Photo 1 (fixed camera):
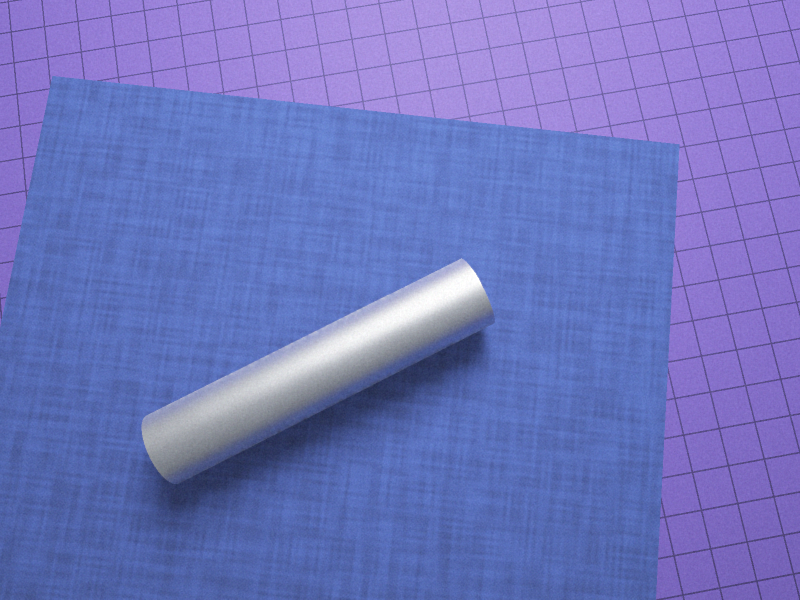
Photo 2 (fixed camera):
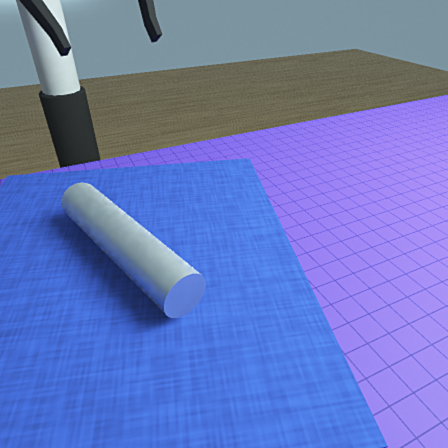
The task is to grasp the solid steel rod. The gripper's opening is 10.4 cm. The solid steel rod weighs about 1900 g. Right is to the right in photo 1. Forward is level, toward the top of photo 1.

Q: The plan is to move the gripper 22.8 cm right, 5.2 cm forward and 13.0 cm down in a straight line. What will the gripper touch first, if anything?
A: The solid steel rod
